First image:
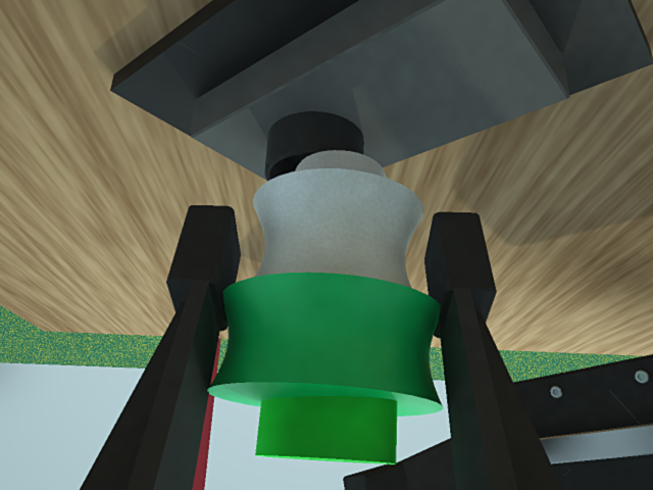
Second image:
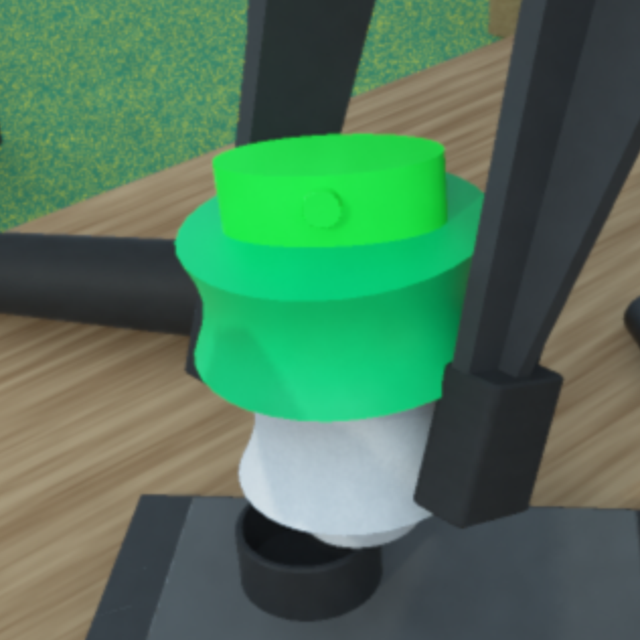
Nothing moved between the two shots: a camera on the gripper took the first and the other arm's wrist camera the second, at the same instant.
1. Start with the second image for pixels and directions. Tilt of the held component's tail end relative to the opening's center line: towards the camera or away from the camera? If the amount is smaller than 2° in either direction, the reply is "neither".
neither

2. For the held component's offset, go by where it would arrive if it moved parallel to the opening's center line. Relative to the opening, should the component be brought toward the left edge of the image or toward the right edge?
It should be brought toward the left edge.

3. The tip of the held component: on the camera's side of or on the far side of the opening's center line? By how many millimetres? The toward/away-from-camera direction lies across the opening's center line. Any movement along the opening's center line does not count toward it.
0 mm
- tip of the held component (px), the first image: (340, 173)
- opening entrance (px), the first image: (314, 178)
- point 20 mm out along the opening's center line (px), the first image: (310, 250)
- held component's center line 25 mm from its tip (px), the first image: (333, 271)
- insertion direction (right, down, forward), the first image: [0.03, -0.92, 0.39]
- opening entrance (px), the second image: (307, 522)
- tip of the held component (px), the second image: (362, 508)
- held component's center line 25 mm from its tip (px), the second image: (349, 385)
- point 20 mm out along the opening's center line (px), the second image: (299, 428)
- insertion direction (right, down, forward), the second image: [0.07, 0.83, 0.55]
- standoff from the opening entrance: 3 mm
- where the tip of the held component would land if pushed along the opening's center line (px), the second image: (362, 520)
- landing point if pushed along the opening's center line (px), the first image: (340, 164)

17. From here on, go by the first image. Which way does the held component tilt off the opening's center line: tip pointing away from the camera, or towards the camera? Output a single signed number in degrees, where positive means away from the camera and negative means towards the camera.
-1
